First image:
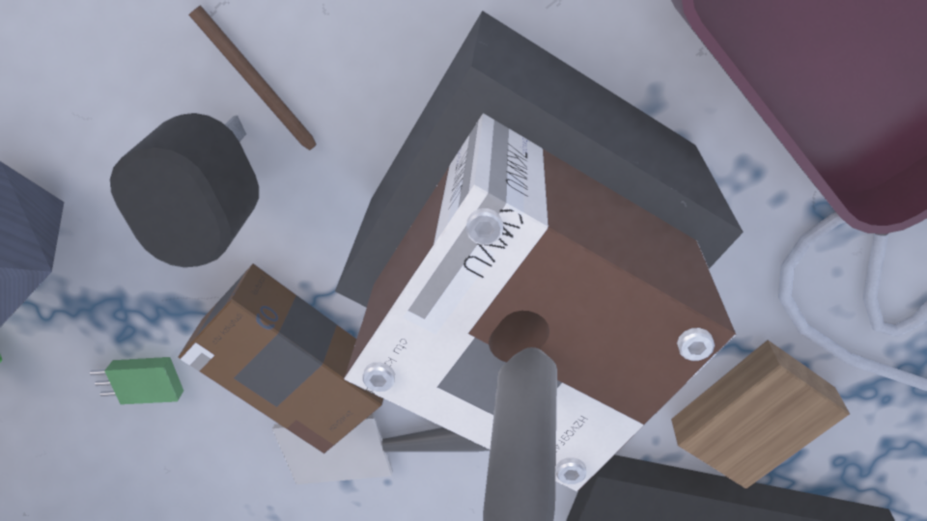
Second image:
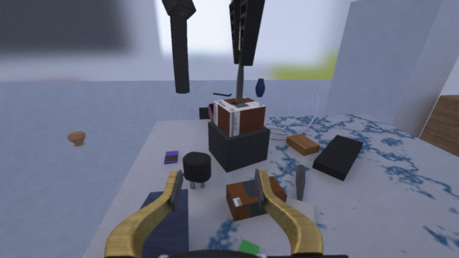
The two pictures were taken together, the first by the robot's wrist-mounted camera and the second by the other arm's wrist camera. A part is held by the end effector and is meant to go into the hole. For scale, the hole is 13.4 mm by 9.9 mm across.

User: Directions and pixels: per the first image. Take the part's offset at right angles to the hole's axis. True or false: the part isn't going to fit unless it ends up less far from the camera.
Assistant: True
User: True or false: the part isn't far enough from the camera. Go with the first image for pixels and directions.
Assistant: False
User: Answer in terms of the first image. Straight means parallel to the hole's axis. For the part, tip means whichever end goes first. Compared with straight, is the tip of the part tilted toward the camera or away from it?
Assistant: The tip is tilted 2.7° toward the camera.
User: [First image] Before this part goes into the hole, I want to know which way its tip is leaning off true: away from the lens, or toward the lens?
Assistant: Toward the lens
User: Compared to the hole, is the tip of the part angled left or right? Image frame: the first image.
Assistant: Right.
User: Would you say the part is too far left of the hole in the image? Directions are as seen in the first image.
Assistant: No
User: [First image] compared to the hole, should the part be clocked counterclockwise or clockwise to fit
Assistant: counterclockwise
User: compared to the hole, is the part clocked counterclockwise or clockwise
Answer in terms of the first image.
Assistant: clockwise
